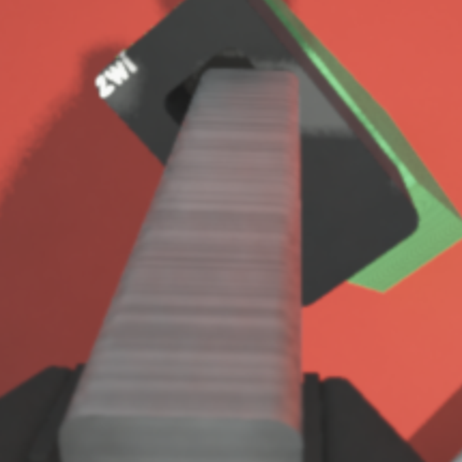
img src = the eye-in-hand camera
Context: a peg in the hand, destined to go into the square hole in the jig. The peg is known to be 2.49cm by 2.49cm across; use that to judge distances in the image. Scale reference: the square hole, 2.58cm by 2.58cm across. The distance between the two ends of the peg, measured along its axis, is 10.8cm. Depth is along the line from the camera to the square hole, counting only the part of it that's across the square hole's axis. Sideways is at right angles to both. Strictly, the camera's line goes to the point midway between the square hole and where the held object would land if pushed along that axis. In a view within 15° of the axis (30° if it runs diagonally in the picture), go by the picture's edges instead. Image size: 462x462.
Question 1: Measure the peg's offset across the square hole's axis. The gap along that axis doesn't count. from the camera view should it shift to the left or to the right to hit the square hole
to the left
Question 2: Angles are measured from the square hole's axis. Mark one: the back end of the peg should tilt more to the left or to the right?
left
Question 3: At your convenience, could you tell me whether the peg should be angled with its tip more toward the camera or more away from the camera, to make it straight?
Away
